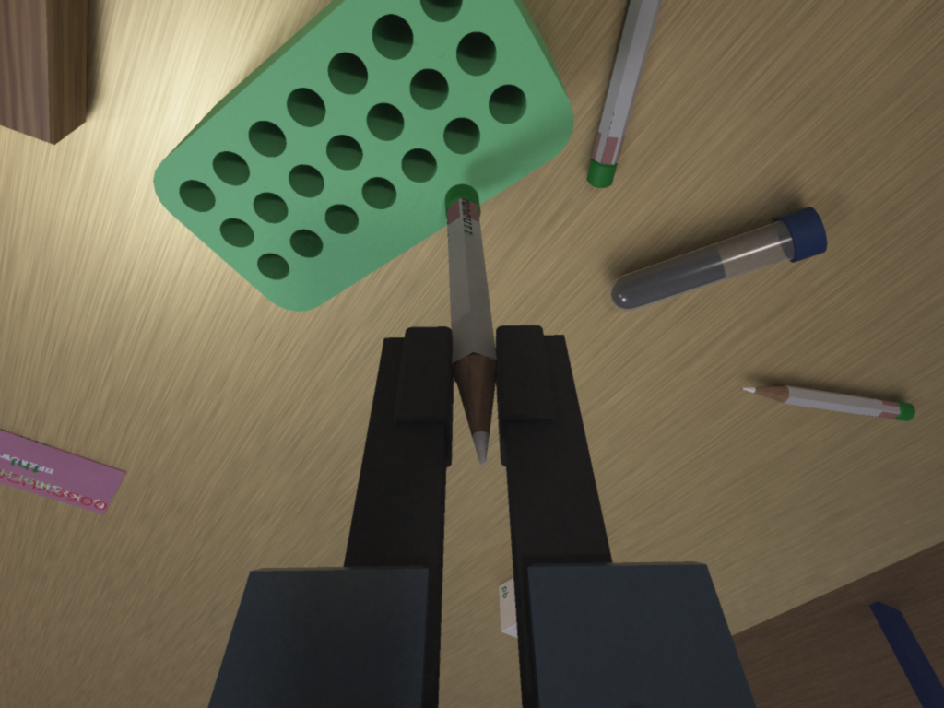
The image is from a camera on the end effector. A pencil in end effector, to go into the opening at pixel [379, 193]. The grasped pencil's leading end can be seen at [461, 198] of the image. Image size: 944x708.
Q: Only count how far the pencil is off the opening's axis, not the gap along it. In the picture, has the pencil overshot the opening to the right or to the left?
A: It has overshot to the right.

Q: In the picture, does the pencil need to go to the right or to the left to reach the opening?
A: It needs to go to the left.
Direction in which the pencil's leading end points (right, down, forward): [-0.05, -0.66, 0.75]
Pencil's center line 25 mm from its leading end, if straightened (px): [461, 243]
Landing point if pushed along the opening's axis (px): [461, 185]

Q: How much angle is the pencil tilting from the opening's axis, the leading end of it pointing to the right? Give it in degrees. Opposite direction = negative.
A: -2

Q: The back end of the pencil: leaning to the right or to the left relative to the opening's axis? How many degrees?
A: 2° right
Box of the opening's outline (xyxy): [361, 177, 396, 209]

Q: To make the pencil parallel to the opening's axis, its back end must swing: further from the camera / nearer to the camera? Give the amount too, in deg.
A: 0°
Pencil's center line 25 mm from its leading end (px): [465, 243]
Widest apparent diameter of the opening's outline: 36 px
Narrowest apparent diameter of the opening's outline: 31 px

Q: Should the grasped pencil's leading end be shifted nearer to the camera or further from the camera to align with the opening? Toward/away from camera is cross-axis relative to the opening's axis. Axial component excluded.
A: Further

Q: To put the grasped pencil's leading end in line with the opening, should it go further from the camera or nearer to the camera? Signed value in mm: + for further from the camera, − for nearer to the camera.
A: 7
